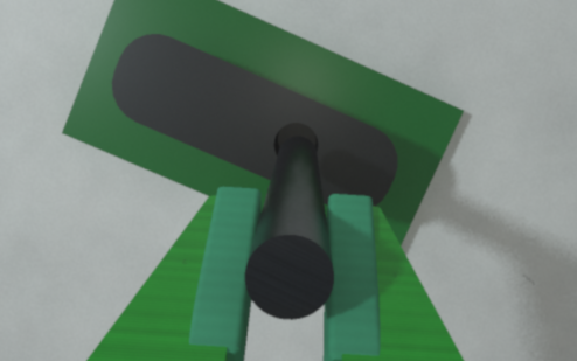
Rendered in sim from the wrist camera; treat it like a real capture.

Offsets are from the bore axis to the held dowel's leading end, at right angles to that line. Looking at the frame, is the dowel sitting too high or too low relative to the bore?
Too low
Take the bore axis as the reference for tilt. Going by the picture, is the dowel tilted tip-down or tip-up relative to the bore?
tip-up
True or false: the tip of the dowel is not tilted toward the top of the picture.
False
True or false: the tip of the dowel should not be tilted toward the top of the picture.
True
